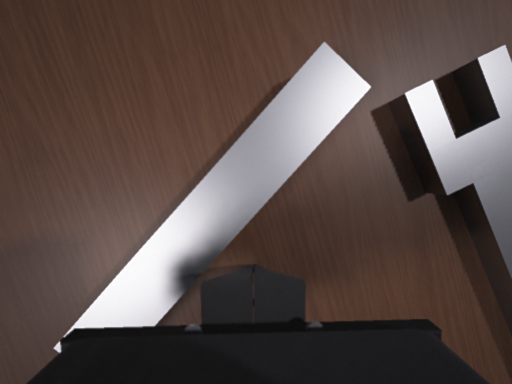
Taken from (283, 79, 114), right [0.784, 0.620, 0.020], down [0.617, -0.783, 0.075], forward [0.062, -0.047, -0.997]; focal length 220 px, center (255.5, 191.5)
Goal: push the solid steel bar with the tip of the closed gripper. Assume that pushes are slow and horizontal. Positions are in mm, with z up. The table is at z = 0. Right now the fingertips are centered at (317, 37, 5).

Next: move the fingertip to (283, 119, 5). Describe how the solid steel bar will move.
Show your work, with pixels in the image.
The push goes from (253, 281) to (301, 111).
In the image, it goes mostly up.
The center of mass is at (212, 216).
The push's line passes right of the center of mass.
Pushing up, right of the center of mass, turns it counterclockwise.
Answer: It slides, and turns counterclockwise by about 15° (seen from above).
